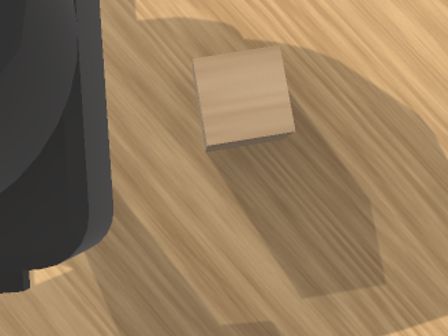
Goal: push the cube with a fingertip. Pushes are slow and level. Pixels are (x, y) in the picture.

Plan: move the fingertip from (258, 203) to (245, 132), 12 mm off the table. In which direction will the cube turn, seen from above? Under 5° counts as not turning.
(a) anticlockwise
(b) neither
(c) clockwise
b
